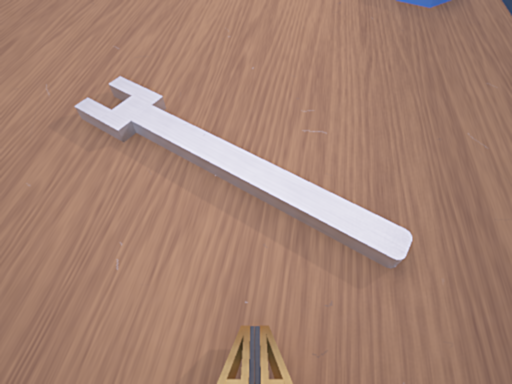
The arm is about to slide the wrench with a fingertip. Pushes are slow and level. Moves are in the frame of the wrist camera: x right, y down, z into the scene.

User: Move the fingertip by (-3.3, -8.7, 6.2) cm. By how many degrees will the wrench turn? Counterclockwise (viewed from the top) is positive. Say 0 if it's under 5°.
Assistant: 0
